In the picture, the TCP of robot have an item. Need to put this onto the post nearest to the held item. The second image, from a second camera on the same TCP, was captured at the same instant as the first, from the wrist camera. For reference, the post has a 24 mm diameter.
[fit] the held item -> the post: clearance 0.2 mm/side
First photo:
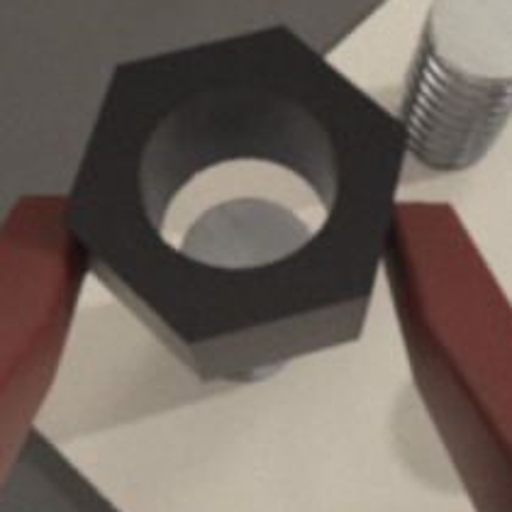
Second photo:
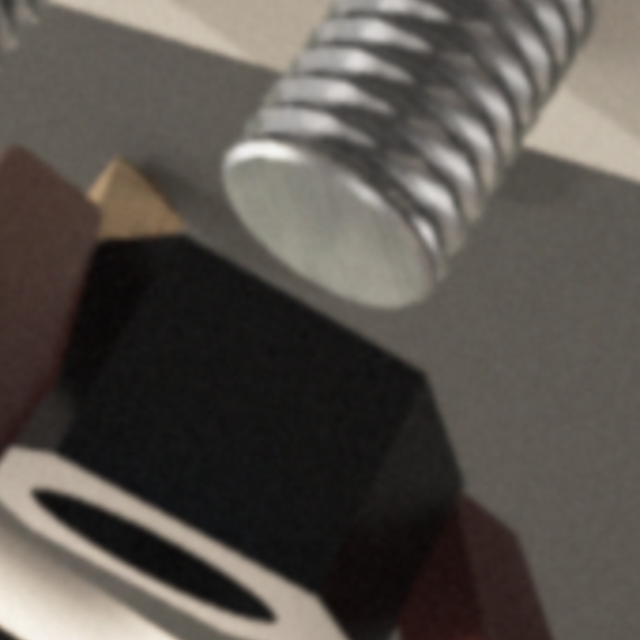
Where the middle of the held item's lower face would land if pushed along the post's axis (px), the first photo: (242, 270)
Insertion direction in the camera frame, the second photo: [0.50, -0.81, 0.31]
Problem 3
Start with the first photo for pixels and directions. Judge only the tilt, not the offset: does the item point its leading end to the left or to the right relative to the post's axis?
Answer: Right
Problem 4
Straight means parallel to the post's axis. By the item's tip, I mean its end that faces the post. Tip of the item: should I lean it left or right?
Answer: Left.
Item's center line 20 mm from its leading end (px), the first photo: (238, 175)
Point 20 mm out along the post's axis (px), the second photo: (213, 402)
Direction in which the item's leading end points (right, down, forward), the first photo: [0.00, 0.34, 0.94]
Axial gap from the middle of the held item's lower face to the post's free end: 15 mm
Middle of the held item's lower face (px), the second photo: (259, 362)
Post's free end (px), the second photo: (323, 234)
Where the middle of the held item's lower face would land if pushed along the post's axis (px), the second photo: (340, 239)
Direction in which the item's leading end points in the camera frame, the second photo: [0.44, -0.85, 0.28]
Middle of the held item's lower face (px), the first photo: (245, 236)
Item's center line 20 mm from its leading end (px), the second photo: (155, 554)
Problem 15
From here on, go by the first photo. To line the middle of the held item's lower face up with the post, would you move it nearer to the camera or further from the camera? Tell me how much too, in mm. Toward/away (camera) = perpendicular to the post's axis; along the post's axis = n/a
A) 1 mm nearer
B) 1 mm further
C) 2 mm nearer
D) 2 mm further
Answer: D
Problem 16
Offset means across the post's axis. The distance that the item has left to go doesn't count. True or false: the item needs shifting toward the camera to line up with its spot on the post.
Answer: False
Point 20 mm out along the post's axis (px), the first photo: (255, 212)
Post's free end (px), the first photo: (250, 262)
